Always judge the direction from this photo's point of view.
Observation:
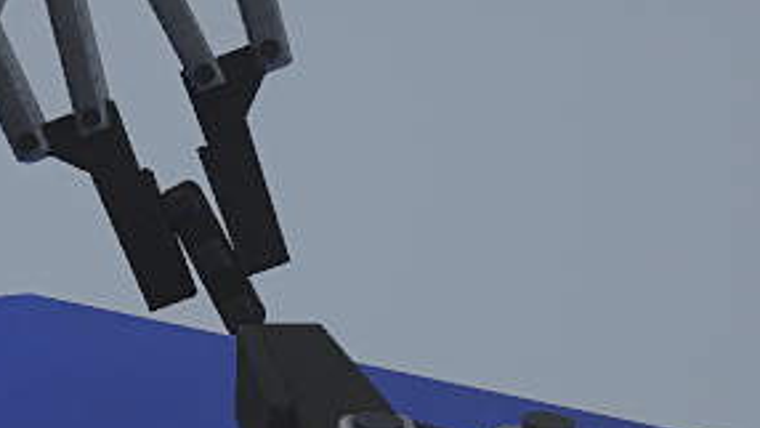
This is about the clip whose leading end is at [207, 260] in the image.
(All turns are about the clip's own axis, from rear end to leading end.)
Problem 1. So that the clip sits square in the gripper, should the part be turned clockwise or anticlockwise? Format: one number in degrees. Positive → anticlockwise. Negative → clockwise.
-7

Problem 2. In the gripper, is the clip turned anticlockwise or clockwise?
Anticlockwise
